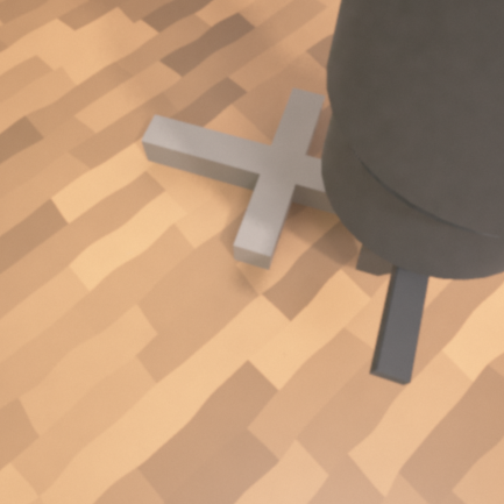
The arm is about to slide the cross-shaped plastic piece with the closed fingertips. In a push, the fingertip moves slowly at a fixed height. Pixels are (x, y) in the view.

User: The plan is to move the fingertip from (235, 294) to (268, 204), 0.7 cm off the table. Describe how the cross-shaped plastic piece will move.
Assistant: It slides along with almost no turn.

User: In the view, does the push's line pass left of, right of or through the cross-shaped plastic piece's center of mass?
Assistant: Through it
